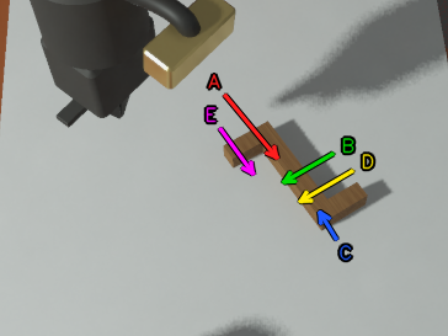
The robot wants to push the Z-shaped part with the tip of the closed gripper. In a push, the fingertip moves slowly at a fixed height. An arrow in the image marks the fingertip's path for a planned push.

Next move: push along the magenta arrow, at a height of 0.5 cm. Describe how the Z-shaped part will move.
It slides, and turns counterclockwise by about 15° (seen from above).
